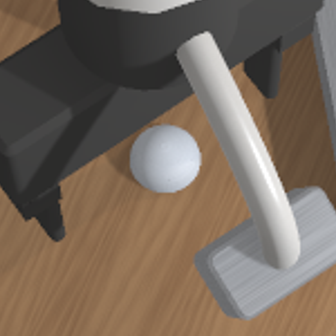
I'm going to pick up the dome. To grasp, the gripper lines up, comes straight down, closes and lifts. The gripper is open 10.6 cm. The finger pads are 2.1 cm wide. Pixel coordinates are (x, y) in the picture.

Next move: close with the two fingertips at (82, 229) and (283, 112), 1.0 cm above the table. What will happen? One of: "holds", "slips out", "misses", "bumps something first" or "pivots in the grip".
slips out
